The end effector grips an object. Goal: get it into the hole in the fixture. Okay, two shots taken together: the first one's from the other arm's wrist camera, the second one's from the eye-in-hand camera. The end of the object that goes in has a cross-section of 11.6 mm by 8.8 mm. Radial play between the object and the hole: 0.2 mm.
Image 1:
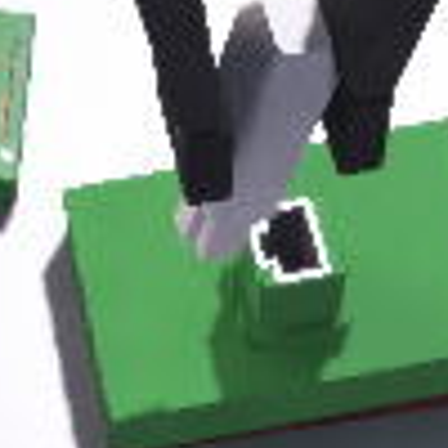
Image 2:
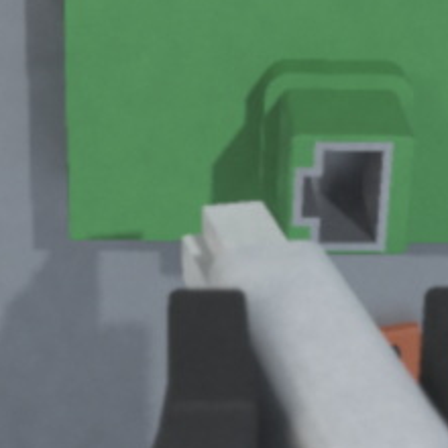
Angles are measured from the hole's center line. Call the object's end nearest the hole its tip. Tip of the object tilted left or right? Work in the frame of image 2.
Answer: Left

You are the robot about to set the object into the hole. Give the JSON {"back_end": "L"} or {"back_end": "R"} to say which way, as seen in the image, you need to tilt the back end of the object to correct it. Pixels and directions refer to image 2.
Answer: {"back_end": "L"}

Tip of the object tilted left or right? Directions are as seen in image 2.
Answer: Left

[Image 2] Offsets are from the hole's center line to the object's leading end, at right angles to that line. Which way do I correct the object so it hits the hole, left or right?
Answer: right

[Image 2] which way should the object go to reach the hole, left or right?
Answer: right
